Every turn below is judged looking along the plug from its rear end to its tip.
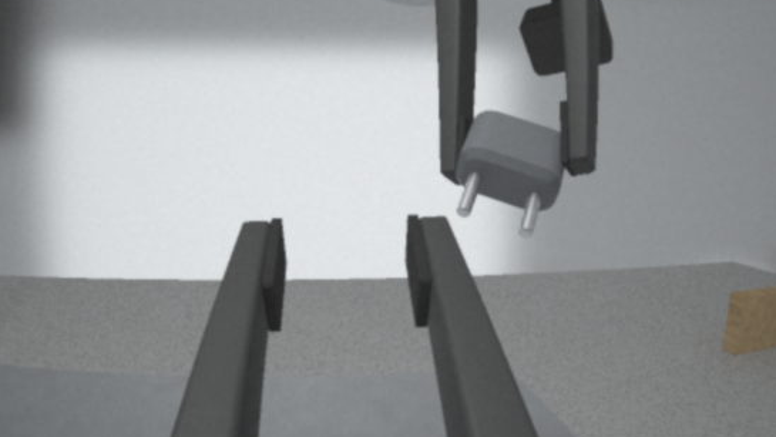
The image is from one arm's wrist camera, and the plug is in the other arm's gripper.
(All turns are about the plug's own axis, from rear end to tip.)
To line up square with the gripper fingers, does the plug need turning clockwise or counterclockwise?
clockwise
